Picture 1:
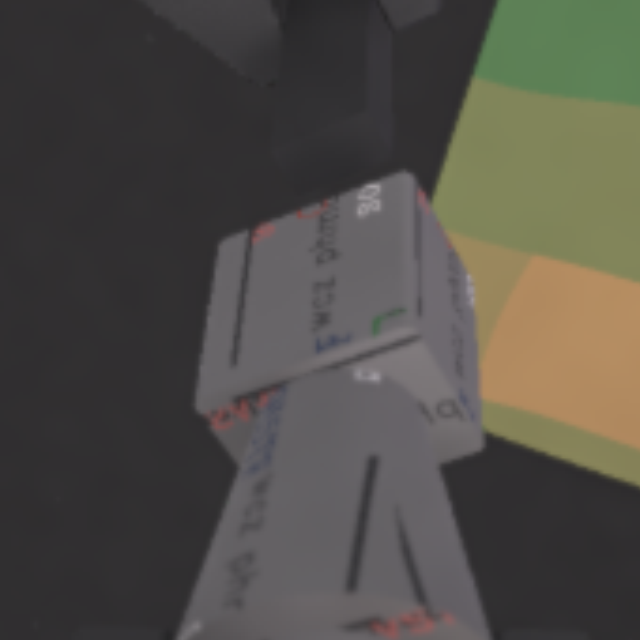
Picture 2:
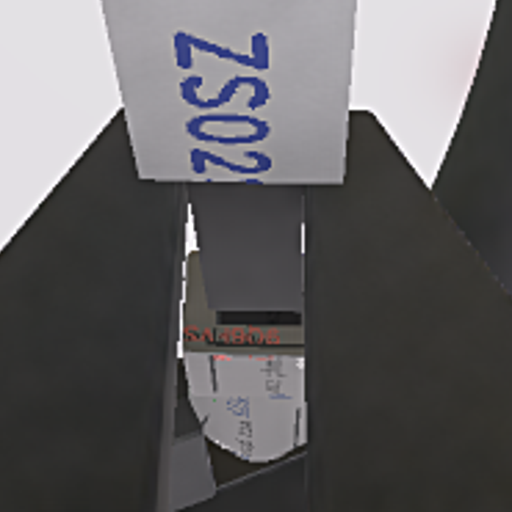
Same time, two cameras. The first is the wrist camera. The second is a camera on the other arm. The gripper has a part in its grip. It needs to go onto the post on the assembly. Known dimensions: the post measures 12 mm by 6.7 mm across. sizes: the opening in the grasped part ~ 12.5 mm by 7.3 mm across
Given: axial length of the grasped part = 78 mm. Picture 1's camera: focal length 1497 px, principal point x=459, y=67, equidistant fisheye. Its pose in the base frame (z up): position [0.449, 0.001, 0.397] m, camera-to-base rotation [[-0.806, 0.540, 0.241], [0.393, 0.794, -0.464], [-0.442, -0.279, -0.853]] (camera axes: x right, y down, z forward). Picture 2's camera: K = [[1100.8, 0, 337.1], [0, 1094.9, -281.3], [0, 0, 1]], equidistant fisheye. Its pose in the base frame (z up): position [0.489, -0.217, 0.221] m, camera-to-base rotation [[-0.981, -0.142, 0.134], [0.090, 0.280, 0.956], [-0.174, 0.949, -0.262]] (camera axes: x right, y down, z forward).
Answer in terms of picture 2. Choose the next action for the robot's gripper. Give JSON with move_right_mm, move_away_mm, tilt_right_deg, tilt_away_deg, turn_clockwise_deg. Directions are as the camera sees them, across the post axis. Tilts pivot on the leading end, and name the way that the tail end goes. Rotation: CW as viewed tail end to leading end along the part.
{"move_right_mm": -0.4, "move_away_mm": -4.2, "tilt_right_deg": 2, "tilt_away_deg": -2, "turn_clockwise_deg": 0}
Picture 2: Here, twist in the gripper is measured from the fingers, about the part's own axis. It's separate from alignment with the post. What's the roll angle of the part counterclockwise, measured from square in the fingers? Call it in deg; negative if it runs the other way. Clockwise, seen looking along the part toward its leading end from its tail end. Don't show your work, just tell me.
25
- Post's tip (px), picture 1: x=331, y=154
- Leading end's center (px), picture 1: x=347, y=264
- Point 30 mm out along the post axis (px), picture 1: x=325, y=319
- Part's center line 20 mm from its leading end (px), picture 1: x=341, y=396
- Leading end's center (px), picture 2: x=259, y=303
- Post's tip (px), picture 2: x=255, y=288
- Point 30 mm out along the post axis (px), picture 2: x=261, y=359
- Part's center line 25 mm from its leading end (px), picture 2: x=259, y=352
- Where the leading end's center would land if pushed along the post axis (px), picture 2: x=256, y=260
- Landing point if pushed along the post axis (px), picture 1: x=348, y=182
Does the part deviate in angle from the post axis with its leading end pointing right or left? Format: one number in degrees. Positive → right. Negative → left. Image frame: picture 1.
1
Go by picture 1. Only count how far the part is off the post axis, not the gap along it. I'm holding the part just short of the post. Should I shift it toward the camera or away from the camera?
I should shift it toward the camera.
